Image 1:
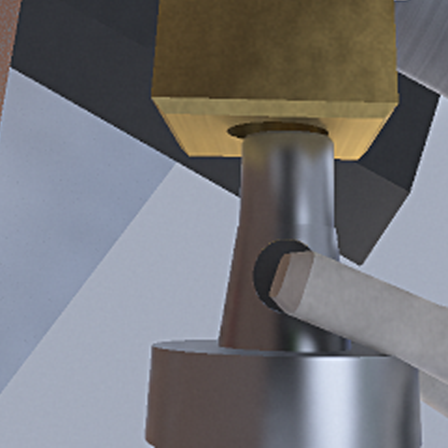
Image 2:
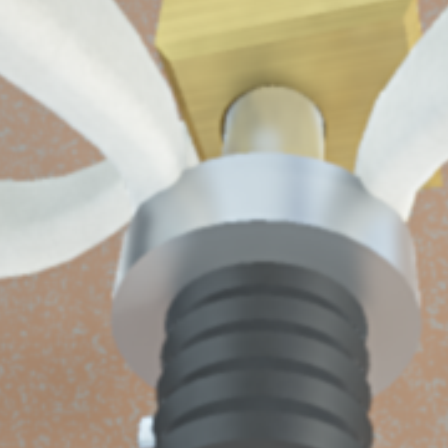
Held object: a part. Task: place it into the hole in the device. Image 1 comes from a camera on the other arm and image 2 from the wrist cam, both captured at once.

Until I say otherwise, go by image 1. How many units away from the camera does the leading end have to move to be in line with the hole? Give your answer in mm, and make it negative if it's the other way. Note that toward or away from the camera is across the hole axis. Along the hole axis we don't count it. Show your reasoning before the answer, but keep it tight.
Image 1: leading end at (288, 139), hole at (277, 132)
Image 2: leading end at (274, 124), hole at (272, 130)
Let g be the gap along the axis, d the offset away from image 1's camera, and s the offset to the right in image 1
s ≈ 1.4 mm
In image 1 it looks 0.9 mm out along the axis: 0.98 g + 0.2 d = 0.9
In image 2 it looks 0.1 mm across the axis (right is positive): 0.96 d - 0.28 s = 0.1
Solving: g = 0.8 mm, d = 0.5 mm
So: -0.5
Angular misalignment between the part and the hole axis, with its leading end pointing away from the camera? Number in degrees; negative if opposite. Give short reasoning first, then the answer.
If it were straight, the part would be seen about 79° from end-on
It's seen about 79° from end-on
Its back end leans 79 - 79 = 0°
So: 0
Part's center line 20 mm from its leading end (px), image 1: (285, 299)
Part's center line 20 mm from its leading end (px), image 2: (270, 233)
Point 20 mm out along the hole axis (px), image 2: (268, 238)
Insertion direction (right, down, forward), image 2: [0.01, -0.74, 0.67]
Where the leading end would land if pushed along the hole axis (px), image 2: (274, 121)
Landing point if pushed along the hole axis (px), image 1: (288, 134)
